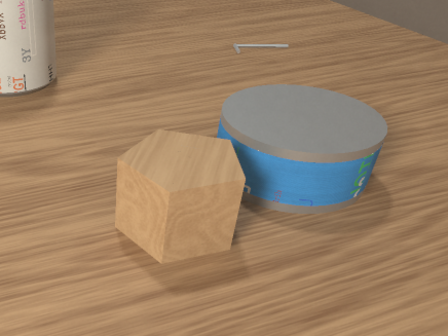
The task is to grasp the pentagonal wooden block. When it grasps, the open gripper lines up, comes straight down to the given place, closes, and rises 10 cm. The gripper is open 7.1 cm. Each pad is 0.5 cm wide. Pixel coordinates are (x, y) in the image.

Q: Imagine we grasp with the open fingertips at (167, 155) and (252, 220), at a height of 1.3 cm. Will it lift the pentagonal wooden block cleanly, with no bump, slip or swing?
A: No
